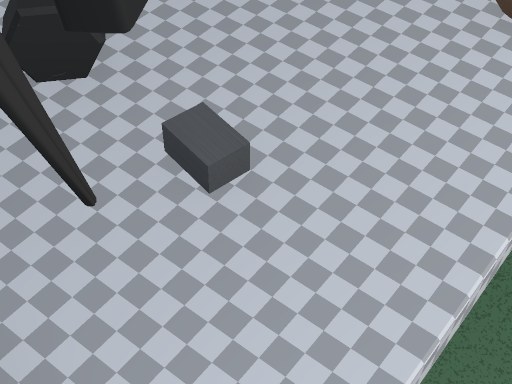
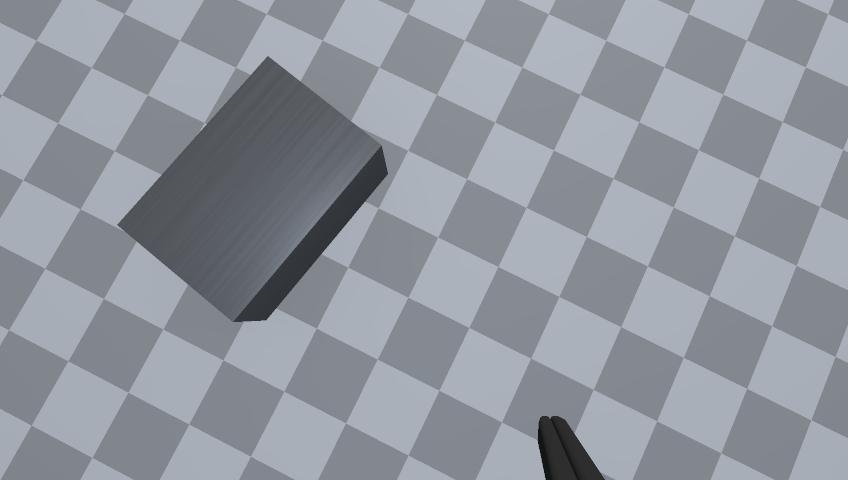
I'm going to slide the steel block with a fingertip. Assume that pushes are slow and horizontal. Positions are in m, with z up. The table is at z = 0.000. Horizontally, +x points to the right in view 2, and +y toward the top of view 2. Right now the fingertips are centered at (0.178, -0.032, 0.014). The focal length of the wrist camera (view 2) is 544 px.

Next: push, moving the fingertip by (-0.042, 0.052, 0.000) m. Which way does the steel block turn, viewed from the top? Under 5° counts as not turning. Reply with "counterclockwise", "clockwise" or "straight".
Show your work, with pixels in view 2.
The push goes from (549, 426) to (324, 150).
In view 2, it goes mostly up.
The center of mass is at (266, 196). Projected to the push's height, it's at (261, 192).
The push's line passes right of the center of mass.
Pushing up, right of the center of mass, turns it counterclockwise.
Answer: counterclockwise
